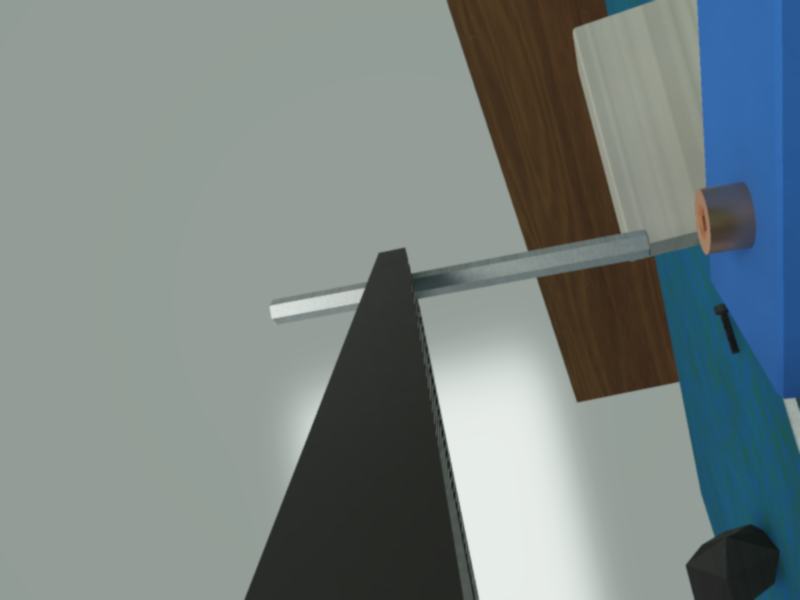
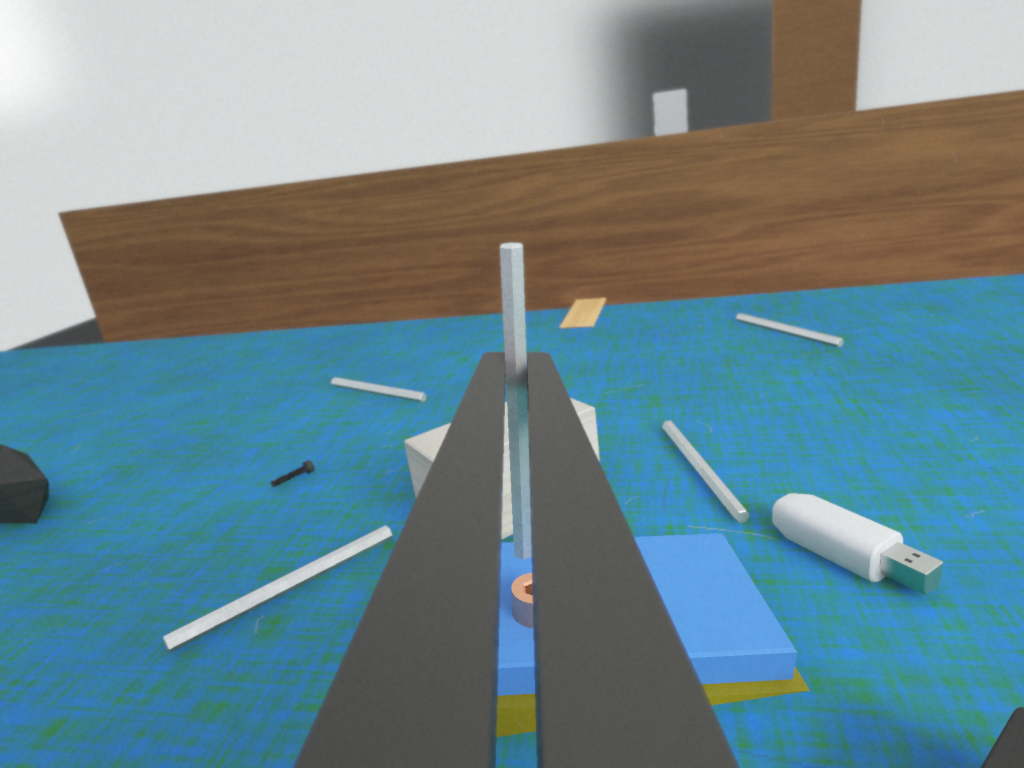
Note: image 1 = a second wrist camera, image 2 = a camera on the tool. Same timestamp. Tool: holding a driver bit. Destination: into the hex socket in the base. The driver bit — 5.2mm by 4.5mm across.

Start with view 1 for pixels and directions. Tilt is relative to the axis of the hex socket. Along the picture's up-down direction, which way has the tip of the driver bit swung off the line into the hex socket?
Upward
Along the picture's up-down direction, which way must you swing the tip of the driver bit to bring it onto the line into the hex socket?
Downward
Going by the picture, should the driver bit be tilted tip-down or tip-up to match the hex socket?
tip-down
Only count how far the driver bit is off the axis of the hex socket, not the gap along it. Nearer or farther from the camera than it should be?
farther
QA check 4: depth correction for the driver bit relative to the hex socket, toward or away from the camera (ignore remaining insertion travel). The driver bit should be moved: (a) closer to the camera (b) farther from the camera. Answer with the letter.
a
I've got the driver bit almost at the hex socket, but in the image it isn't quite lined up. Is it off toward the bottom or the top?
bottom
